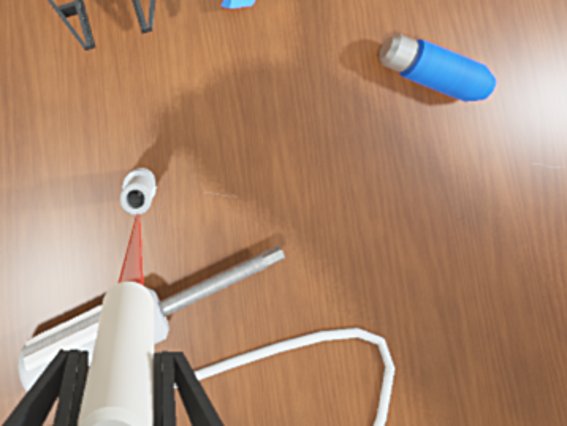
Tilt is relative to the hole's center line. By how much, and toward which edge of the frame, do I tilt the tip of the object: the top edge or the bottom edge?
12° toward the bottom edge
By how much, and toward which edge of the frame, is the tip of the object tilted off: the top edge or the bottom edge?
12° toward the top edge
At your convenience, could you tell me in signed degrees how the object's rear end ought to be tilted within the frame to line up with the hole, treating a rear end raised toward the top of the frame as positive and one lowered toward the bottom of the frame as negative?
+12°
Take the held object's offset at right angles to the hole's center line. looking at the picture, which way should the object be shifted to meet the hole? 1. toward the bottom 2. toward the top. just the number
2
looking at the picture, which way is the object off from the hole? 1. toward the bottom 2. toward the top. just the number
1
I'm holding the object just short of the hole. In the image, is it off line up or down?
down
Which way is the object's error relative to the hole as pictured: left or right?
Right
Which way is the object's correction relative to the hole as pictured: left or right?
Left
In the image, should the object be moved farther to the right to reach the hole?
No
